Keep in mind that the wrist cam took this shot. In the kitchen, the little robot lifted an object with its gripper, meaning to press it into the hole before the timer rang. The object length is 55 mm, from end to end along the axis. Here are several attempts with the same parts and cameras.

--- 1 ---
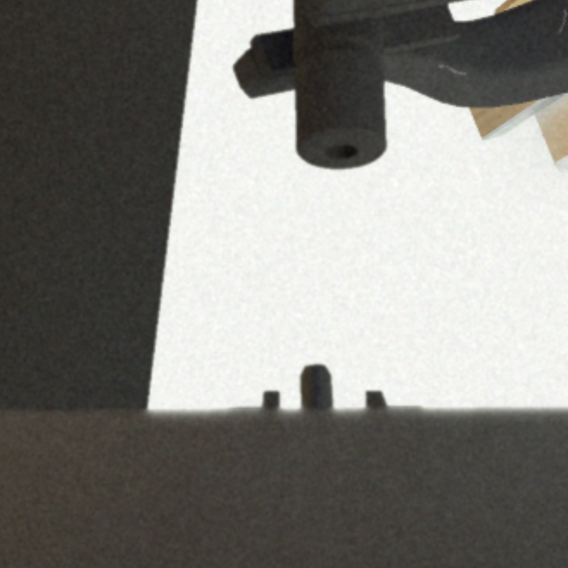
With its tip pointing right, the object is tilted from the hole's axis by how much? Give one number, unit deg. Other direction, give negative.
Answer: -2
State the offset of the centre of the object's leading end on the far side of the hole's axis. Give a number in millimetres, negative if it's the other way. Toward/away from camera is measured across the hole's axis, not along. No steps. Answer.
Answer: -0.2
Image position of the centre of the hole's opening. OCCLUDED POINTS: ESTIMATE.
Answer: (341,152)
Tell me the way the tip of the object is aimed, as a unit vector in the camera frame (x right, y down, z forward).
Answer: [-0.05, -0.97, 0.22]

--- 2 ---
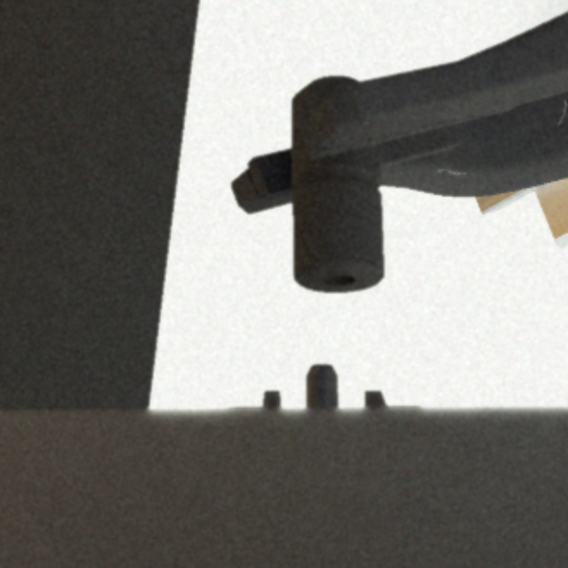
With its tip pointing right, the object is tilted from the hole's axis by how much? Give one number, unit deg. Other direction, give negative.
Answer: 0
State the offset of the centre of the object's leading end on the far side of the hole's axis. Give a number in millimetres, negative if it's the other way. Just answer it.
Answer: -3.2
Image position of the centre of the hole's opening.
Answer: (339,280)
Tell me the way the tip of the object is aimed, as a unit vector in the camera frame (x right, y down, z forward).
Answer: [-0.01, -0.97, 0.25]

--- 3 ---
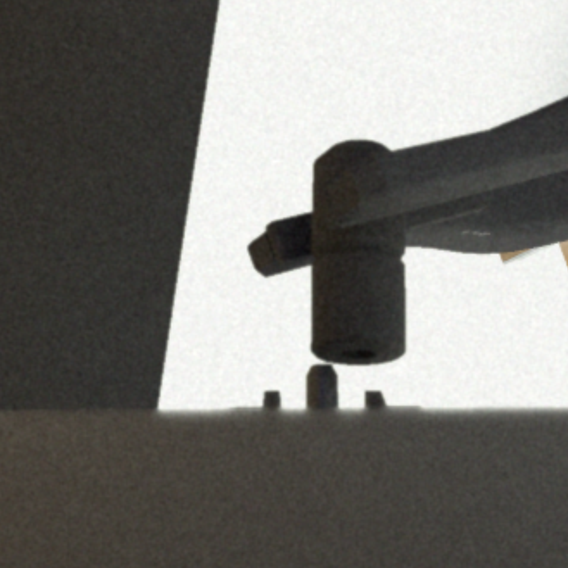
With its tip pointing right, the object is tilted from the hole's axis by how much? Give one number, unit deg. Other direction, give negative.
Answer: -1
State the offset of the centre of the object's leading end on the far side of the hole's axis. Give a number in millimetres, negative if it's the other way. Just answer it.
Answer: 0.3
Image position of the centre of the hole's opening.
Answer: (358,354)
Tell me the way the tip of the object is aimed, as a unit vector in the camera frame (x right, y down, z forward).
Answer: [-0.01, -0.97, 0.25]
